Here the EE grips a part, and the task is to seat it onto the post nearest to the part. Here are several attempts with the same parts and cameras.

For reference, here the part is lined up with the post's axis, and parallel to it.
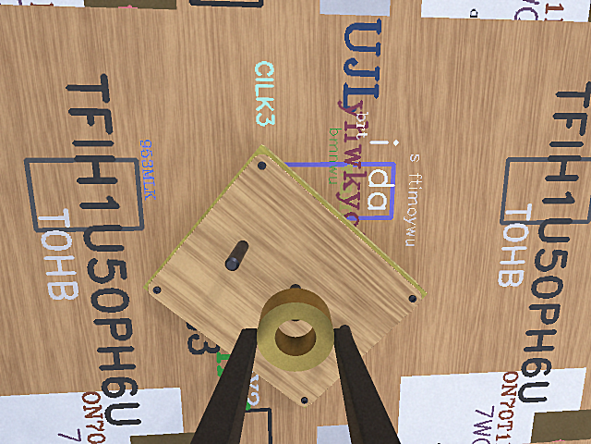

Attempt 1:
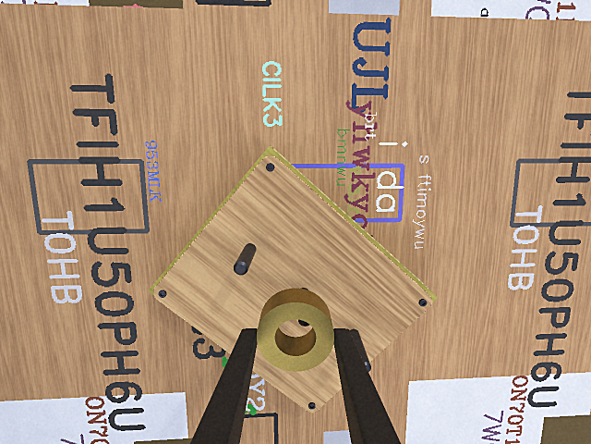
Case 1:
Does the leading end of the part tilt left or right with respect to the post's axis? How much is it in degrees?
0°

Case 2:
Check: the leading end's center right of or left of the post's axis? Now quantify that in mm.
left, 4 mm

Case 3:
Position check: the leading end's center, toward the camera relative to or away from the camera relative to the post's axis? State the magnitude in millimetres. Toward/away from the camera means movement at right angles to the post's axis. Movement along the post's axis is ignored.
toward, 1 mm

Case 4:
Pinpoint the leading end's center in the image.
(295, 320)

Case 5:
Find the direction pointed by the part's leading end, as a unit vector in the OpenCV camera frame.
[0.00, -0.22, 0.98]
